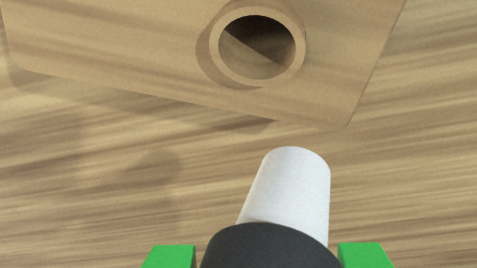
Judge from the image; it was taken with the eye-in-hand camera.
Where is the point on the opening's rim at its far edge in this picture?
(255, 79)
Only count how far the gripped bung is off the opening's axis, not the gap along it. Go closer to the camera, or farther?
Closer.
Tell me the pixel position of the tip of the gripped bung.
(295, 171)
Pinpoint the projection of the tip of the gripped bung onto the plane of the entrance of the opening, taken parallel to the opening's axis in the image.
(297, 100)
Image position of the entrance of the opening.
(257, 49)
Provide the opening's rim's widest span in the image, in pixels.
78 px
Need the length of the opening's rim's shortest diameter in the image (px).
64 px
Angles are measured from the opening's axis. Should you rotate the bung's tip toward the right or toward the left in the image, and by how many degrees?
Toward the left, 9°
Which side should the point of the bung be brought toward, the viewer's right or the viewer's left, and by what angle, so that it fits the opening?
The viewer's left, 9°
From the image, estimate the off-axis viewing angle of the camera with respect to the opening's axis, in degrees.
35 degrees
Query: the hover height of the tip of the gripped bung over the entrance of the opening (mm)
23.6 mm
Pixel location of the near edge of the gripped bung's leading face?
(299, 147)
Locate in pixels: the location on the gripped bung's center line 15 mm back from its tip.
(282, 229)
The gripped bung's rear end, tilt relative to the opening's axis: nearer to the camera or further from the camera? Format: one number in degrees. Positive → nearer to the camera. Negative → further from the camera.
3
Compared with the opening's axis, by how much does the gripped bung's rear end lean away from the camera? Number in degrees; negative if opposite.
-3
